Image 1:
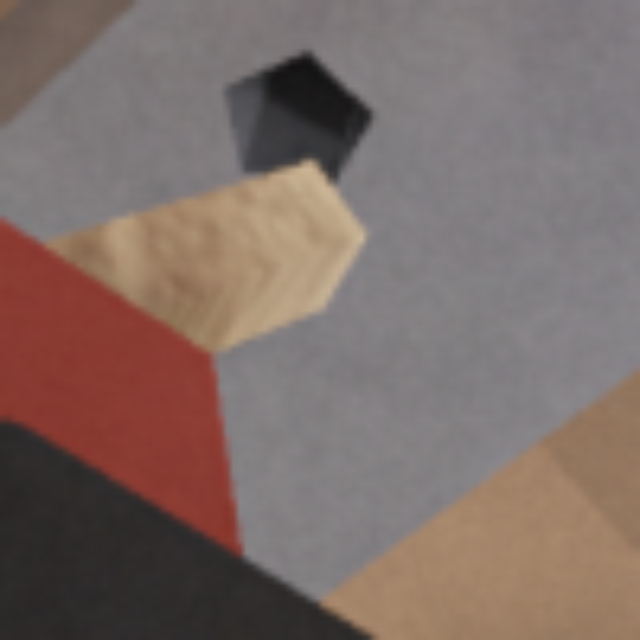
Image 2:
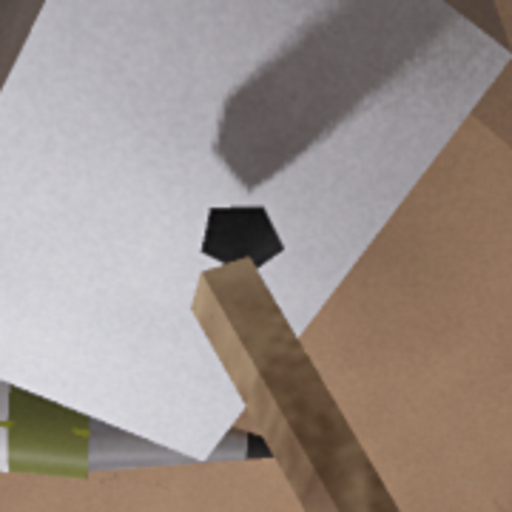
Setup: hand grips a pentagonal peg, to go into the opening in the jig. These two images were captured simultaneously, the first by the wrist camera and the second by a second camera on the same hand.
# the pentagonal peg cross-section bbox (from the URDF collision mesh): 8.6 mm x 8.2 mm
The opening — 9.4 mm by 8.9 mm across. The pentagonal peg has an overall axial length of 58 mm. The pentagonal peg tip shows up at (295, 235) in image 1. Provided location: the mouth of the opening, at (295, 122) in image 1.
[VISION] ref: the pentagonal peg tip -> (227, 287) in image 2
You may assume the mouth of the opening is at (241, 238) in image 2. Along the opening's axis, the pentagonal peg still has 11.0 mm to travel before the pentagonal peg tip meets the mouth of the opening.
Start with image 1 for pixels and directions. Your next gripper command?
Swing the pentagonal peg's rear end 22 degrees right and 14 degrees farther from the camera, pivoting on its tip. Move the pentagonal peg 0.18 cm left and 0.12 cm closer to the camera. Then slide it straight in.
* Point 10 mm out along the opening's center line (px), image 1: (273, 201)
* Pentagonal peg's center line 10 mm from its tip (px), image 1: (217, 262)
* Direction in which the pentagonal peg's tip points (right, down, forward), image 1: [0.51, -0.20, 0.84]
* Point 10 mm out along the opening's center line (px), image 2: (245, 292)
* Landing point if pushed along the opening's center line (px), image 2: (224, 228)
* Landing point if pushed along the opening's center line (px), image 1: (318, 147)

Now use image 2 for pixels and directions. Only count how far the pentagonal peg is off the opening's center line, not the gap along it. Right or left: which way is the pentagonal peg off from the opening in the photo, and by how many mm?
Left, 1.8 mm
